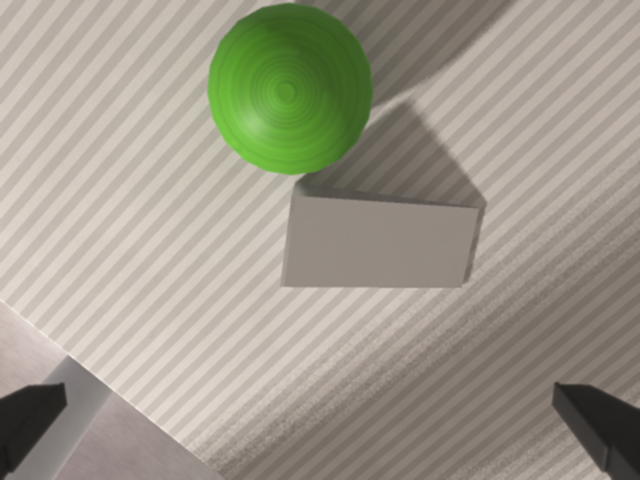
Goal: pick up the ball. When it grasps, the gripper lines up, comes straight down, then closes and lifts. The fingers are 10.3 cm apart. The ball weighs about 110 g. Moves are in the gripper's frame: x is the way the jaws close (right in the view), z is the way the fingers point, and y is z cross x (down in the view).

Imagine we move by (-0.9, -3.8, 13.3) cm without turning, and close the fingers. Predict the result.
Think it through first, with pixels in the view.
Open fingertips: (173, 148) and (413, 148)
Their height above the table: 4.3 cm
Way in: clear.
The fingers overlap it by 2.1 cm from their tips.
They meet a corner or a slope.
That's too steep for friction to hold.
Answer: It slips out as the fingers close.

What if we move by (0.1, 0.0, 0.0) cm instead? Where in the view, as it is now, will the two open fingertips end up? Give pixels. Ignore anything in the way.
(71, 393) and (557, 393)
